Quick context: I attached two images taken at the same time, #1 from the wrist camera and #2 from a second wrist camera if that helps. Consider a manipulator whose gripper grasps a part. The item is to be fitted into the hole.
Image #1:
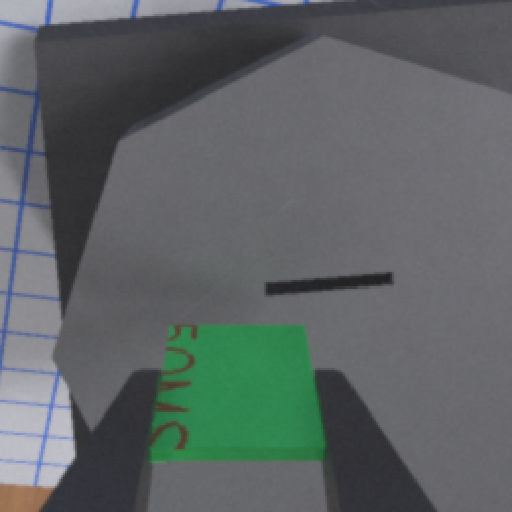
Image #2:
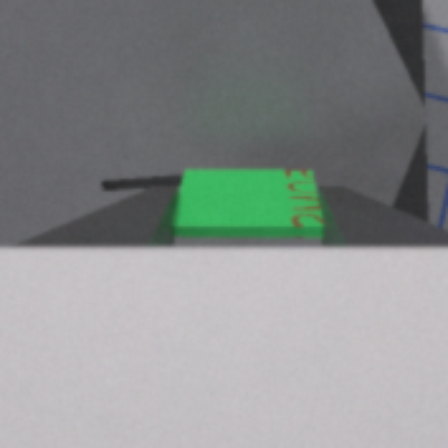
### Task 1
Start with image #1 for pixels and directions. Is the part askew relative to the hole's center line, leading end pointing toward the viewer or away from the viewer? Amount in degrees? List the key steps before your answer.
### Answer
If it were straight, the part would be seen about 23° from end-on
It's seen about 30° from end-on
Its back end leans 30 - 23 = 7° away from the viewer, so its leading end points toward the viewer
So: 7° toward

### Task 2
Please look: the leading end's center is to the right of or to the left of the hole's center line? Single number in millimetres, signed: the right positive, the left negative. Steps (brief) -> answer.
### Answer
Leading end at [237, 329], hole at [329, 284]
Gap along the axis ≈ 8.5 mm
Pushed straight in, it lands at [237, 310]
Its miss has a component of 95.3 px to the left
Scale that way ≈ 5.28 px/mm
Offset = 95.3 / 5.28 = 18.0 mm
So: -18.0

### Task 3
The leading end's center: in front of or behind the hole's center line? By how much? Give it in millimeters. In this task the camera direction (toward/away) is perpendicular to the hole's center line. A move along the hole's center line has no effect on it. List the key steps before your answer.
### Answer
Image #1: leading end at [237, 329], hole at [329, 284]
Image #2: leading end at [248, 175], hole at [161, 181]
Let g be the gap along the axis, d the offset away from image #1's camera, and s the offset to the right in image #1
s ≈ -18.1 mm
In image #1 it looks 2.4 mm out along the axis: 0.36 g + 0.92 d + 0.15 s = 2.4
In image #2 it looks -4.7 mm out along the axis: 0.41 g - 0.84 d + 0.35 s = -4.7
Solving: g = 8.5 mm, d = 2.2 mm
So: 2.2 mm behind

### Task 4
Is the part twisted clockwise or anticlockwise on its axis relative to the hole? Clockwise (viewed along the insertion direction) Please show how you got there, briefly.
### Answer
Across its leading end, its midline runs from [169, 329] to [304, 329]
Matched to the hole, that would run from [170, 335] to [304, 324]
So it's rolled about 5° clockwise
So: Clockwise
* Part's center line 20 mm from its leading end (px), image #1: [237, 400]
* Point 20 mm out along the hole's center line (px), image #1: [344, 328]
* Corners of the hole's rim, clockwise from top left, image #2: [101, 180], [221, 171], [222, 182], [102, 191]
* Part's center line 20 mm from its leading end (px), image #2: [248, 207]
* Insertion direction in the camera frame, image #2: [0.00, -0.32, 0.95]
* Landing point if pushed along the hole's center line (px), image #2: [248, 158]

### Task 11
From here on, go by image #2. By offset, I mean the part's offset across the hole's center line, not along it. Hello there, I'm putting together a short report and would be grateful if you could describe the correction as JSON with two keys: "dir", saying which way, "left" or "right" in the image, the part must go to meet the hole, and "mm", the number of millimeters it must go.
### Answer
{"dir": "left", "mm": 16.7}
